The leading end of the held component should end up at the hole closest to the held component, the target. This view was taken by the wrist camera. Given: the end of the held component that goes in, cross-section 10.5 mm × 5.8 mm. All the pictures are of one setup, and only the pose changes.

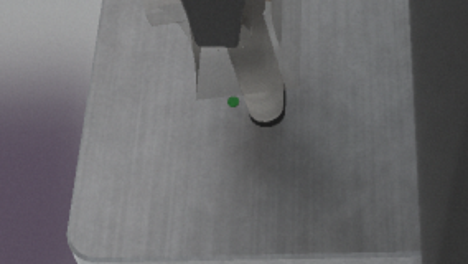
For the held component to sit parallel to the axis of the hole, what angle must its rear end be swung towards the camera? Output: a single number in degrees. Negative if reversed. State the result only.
5
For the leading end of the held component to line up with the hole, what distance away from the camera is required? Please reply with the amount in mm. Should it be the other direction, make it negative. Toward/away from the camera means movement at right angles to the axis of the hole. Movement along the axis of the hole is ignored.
0.0
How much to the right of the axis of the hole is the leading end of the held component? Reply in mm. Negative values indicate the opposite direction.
0.0
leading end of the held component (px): [267, 98]

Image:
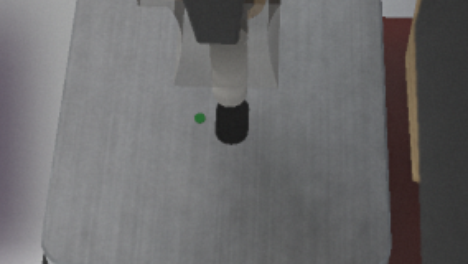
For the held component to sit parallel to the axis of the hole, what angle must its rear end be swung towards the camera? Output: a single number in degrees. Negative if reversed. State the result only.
0
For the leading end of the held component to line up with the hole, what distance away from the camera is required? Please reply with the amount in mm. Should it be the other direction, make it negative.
0.0
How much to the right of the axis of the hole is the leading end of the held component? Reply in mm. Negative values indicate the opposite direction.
0.0
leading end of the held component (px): [230, 82]

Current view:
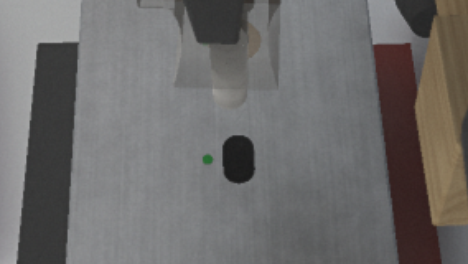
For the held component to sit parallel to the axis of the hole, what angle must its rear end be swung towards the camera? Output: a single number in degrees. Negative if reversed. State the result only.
1
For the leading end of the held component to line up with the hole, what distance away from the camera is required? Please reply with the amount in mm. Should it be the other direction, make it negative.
-1.5
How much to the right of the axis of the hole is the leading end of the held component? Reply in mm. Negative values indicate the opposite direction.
-0.9
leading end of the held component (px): [230, 85]
